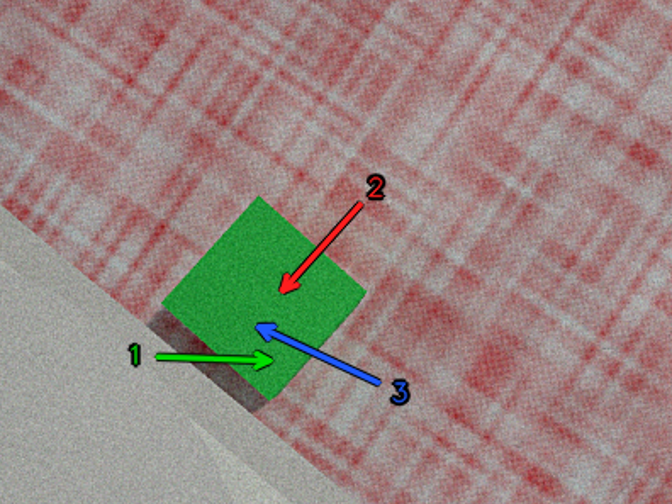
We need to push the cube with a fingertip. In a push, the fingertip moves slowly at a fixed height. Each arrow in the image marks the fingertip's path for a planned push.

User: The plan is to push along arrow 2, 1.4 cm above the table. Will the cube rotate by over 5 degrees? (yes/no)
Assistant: no
